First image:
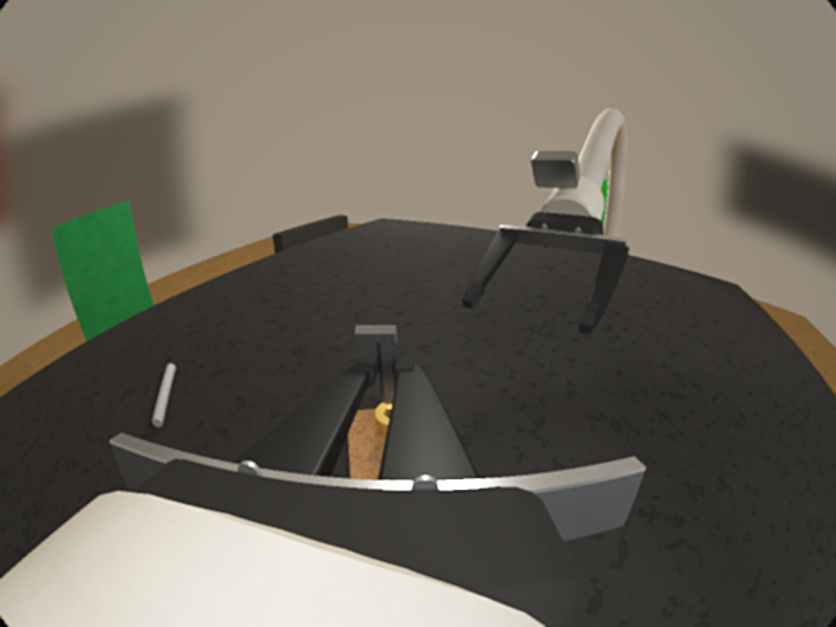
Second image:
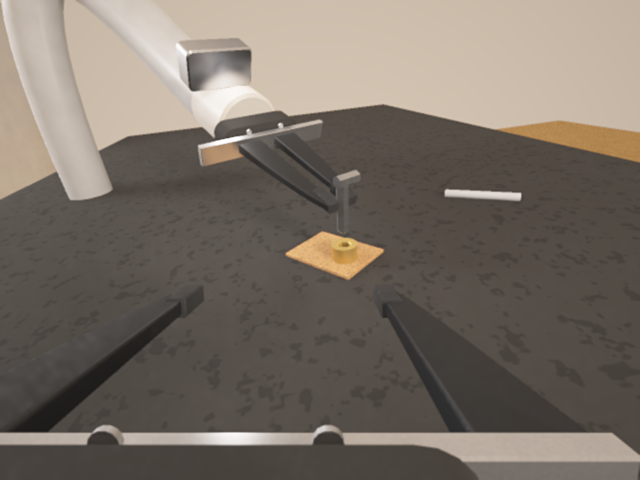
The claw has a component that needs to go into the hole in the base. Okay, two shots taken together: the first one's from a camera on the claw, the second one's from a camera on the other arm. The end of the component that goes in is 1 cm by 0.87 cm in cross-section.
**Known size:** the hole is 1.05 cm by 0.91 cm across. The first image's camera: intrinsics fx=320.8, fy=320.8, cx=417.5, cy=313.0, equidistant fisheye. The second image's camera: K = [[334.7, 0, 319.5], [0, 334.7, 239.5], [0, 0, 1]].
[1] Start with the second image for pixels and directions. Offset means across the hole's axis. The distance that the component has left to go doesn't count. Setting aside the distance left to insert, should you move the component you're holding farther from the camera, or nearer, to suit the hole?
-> Nearer
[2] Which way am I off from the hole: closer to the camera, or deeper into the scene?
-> Deeper into the scene.
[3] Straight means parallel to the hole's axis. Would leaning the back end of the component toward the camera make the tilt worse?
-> Yes
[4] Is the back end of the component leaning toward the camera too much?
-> Yes
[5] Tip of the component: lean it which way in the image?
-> Right
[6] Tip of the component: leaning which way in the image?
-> Left
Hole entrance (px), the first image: [393, 412]
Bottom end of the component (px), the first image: [390, 400]
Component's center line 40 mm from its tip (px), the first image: [386, 337]
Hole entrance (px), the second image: [344, 244]
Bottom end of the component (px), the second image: [343, 230]
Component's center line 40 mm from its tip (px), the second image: [341, 183]
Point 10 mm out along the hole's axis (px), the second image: [343, 233]
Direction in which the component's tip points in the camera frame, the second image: [0.05, 0.87, 0.49]
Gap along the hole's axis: 11.1 mm
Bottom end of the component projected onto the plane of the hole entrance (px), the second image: [343, 243]
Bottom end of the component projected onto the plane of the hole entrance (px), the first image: [391, 414]
